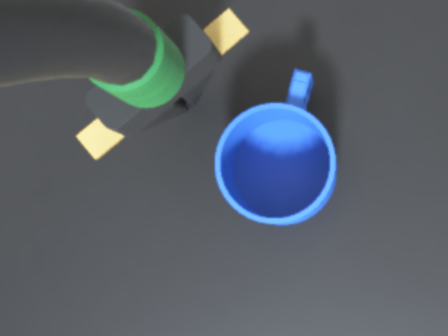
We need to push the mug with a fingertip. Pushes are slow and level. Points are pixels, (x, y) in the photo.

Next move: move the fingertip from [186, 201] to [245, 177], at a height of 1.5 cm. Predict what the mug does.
It slides along with almost no turn.
